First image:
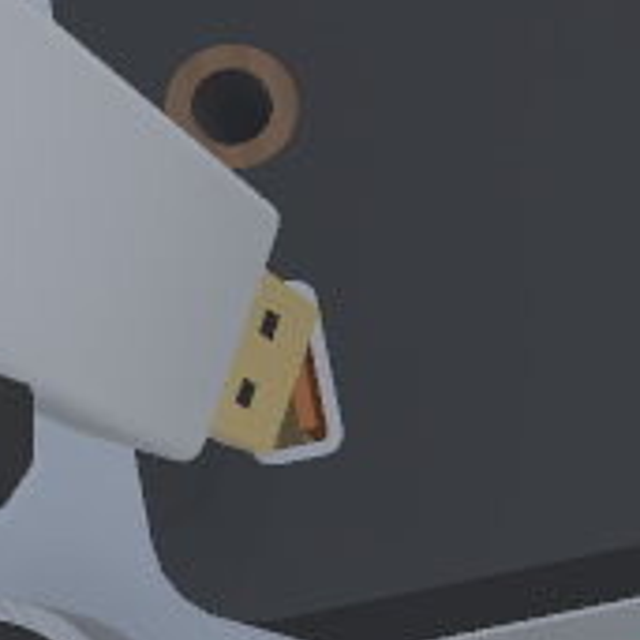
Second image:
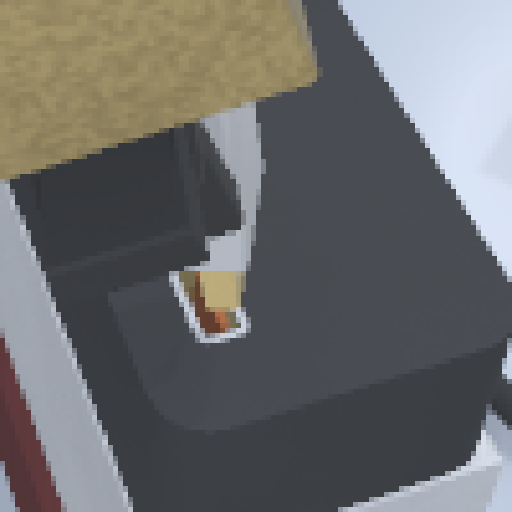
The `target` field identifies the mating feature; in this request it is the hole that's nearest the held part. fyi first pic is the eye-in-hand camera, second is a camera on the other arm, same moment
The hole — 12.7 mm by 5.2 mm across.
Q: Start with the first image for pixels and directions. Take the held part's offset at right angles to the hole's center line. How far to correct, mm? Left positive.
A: 1.9 mm

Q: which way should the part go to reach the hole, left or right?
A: left
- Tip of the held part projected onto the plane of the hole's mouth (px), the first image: (306, 405)

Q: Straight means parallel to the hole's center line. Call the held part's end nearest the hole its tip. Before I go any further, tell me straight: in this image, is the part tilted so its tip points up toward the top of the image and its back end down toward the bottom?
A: No

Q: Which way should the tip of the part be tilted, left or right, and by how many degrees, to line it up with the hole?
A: Left, 10 degrees

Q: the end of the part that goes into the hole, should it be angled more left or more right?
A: left
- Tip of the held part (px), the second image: (228, 272)
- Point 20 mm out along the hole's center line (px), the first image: (187, 289)
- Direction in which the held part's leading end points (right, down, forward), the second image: [0.12, 0.75, 0.65]
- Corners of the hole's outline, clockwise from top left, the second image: (172, 264), (207, 254), (241, 327), (205, 338)
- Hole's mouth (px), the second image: (206, 295)
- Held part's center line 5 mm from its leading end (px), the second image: (224, 249)

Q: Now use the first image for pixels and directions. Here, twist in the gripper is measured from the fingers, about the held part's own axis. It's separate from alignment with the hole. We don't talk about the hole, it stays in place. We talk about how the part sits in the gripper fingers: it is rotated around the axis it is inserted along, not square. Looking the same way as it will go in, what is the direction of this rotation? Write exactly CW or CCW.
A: CW

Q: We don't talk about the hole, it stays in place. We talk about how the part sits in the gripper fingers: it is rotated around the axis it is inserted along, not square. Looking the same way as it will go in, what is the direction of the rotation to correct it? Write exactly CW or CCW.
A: CCW
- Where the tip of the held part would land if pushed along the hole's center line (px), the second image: (223, 311)
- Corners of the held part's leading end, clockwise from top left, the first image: (269, 295), (322, 309), (271, 457), (219, 442)
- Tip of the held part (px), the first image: (270, 376)
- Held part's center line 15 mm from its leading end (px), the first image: (153, 304)
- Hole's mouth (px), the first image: (283, 372)

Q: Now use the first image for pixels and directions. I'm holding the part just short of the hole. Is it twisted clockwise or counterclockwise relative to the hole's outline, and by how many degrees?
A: Clockwise, 29 degrees.

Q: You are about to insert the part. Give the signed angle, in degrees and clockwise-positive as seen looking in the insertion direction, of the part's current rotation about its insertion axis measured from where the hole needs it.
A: +29°
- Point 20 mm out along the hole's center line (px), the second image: (216, 203)

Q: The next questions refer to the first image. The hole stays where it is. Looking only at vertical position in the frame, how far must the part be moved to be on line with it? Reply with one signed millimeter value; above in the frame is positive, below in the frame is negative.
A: +2.8 mm

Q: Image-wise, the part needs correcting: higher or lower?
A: Higher

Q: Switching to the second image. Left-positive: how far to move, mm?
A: 2.6 mm

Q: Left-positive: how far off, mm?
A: -2.6 mm

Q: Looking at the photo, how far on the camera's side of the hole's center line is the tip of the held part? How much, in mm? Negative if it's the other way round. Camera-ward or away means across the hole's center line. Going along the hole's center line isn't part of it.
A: 2.2
